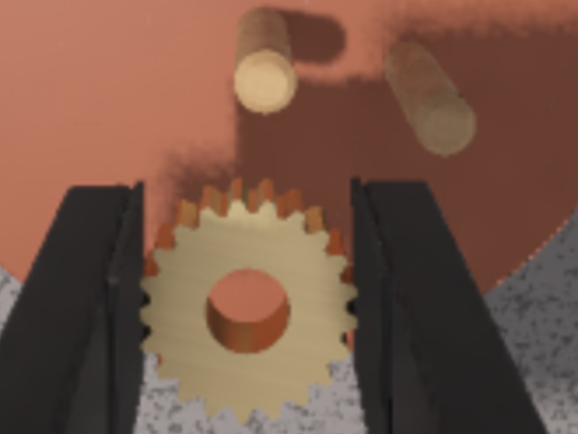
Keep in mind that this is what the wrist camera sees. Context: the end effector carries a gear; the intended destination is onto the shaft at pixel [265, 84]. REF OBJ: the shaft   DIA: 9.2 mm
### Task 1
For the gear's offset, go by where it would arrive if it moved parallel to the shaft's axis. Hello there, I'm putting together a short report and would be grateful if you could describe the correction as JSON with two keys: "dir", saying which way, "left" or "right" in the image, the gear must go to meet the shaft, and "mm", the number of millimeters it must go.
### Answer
{"dir": "right", "mm": 3}
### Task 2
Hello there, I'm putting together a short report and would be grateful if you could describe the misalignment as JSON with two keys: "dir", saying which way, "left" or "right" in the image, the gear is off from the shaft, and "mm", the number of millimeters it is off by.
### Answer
{"dir": "left", "mm": 3}
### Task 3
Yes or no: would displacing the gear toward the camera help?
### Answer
Yes
